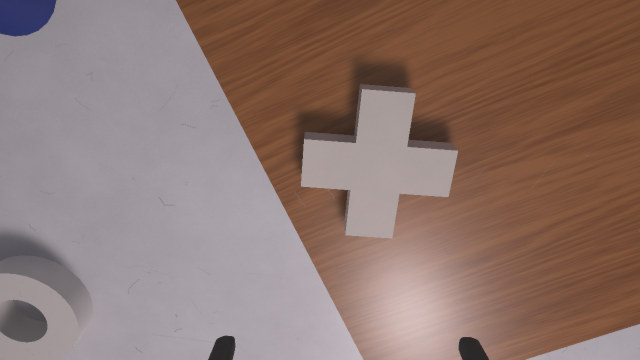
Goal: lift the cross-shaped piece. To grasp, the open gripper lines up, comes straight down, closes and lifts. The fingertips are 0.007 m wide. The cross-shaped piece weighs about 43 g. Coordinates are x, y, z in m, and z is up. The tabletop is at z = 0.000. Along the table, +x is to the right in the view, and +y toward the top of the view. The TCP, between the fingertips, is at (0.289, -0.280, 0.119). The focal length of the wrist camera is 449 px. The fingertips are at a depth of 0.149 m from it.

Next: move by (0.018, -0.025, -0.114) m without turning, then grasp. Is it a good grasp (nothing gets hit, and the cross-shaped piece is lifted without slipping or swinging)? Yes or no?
No

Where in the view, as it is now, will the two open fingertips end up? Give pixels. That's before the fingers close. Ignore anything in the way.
(303, 236) and (429, 236)
